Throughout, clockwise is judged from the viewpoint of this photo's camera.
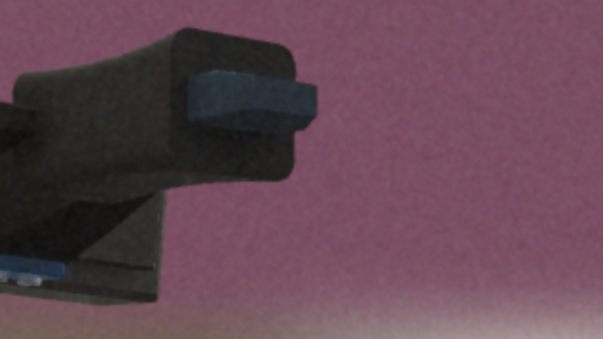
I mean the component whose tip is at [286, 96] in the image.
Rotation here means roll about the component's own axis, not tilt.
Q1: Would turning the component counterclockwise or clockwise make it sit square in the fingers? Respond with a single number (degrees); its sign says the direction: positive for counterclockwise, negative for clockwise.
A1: -4.5
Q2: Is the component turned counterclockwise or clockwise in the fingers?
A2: Counterclockwise
